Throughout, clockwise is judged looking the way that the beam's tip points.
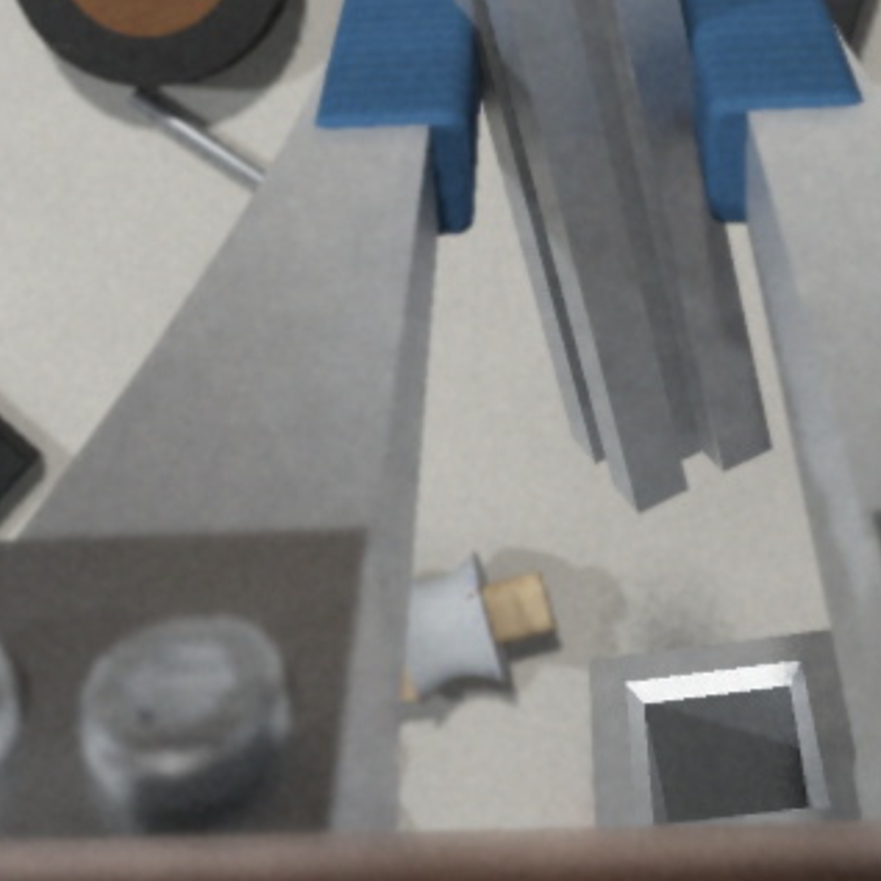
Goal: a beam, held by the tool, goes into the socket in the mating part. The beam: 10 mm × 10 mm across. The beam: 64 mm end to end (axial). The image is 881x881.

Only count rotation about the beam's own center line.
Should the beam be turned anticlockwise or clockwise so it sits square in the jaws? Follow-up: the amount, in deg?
23.9° clockwise
